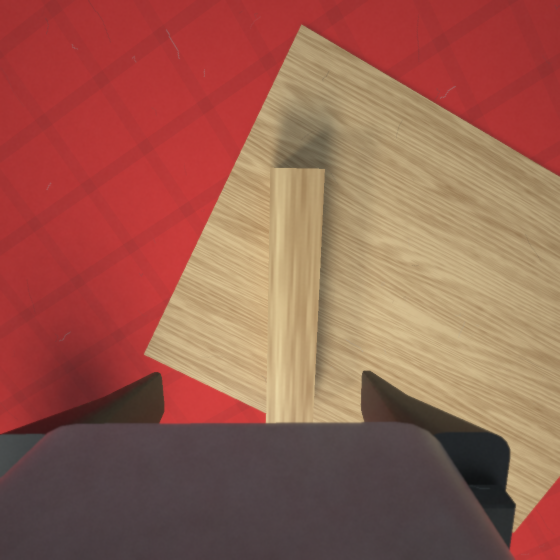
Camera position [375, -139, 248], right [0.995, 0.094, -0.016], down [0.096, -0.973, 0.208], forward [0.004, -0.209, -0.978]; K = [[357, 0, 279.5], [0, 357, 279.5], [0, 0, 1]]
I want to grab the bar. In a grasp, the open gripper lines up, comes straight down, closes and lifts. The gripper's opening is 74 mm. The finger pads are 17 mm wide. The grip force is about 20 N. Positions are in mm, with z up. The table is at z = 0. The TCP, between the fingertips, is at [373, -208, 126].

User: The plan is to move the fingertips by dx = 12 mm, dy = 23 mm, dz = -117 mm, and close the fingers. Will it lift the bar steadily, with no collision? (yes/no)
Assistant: yes

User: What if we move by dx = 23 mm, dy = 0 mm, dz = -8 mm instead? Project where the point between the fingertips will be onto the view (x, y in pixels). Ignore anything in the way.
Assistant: [321, 386]

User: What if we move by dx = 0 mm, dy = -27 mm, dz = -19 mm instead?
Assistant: [259, 425]

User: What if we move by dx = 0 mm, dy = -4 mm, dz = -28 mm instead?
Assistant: [265, 367]

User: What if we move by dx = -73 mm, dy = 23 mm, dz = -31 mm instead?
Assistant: [107, 291]

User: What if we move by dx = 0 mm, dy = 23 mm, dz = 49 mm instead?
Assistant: [256, 408]

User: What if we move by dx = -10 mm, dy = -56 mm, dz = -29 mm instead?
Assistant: [234, 463]

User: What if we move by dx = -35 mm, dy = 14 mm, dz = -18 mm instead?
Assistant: [183, 329]

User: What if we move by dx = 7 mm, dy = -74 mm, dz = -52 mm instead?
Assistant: [270, 464]
